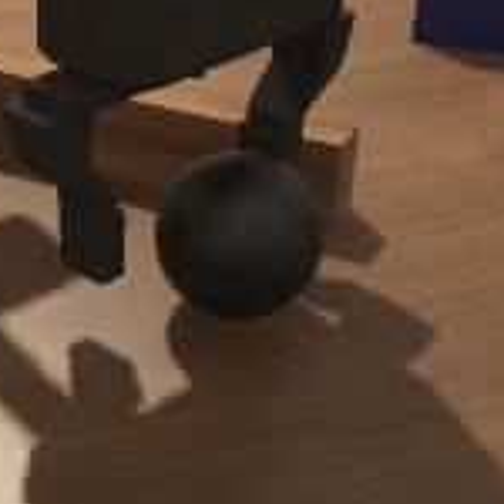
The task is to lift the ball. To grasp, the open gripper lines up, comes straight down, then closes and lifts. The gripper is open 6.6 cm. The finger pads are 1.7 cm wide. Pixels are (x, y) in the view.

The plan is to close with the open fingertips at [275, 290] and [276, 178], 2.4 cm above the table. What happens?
It's held firmly, and lifts cleanly.
